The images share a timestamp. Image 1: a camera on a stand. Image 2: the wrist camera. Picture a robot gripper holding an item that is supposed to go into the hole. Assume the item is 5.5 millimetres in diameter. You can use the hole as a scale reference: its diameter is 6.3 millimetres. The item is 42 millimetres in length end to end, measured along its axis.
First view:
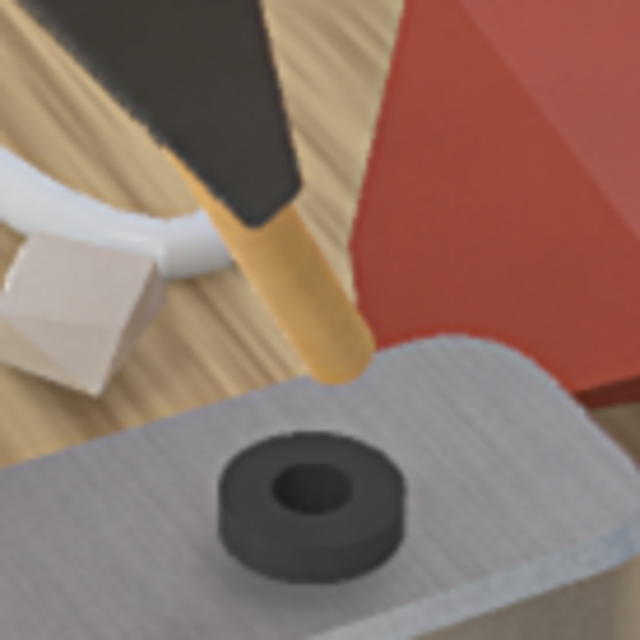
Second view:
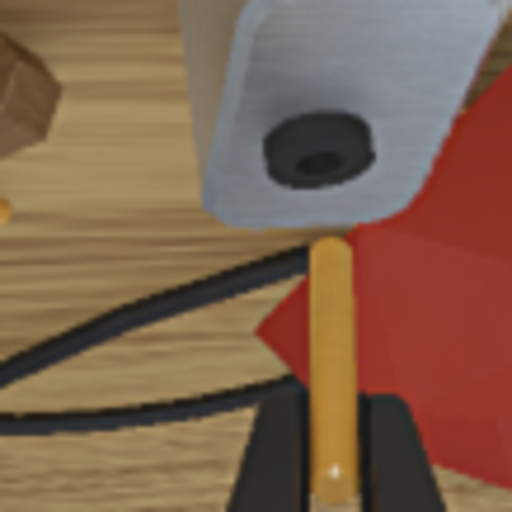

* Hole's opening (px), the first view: (312, 488)
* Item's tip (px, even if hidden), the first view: (341, 356)
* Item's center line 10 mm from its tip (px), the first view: (300, 290)
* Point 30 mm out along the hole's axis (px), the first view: (320, 152)
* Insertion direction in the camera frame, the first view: [-0.04, 0.79, 0.61]
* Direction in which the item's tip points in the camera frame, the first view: [0.27, 0.45, 0.85]
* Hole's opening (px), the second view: (320, 163)
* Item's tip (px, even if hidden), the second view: (330, 252)
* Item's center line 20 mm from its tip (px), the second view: (332, 354)
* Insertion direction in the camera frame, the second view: [-0.12, -0.94, 0.32]
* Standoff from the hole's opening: 11.4 mm
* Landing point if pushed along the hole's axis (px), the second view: (319, 172)
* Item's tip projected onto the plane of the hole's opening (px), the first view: (338, 478)
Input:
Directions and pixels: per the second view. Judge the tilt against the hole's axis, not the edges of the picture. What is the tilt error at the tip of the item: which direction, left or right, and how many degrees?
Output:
Right, 4°
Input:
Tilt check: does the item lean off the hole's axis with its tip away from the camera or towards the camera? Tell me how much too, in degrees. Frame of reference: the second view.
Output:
30° away
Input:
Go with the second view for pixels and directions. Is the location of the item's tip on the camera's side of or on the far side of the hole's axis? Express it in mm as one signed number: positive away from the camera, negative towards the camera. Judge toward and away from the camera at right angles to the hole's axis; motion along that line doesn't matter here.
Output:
2.3
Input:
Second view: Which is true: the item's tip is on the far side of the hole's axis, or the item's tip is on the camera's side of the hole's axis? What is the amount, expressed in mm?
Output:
2.3 mm to the far side
